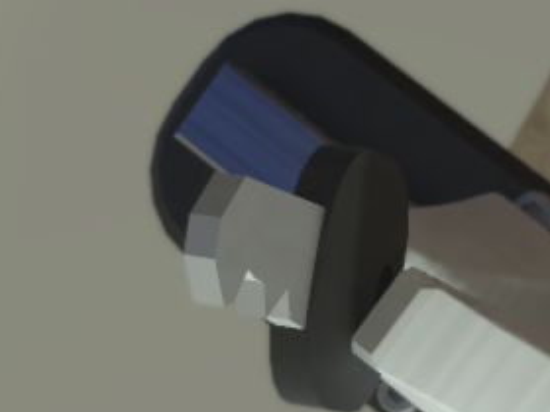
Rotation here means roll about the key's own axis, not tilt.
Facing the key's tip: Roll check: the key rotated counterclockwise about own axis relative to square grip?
yes
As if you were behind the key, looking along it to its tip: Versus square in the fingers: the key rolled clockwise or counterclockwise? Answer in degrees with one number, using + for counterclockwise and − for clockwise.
-27.7
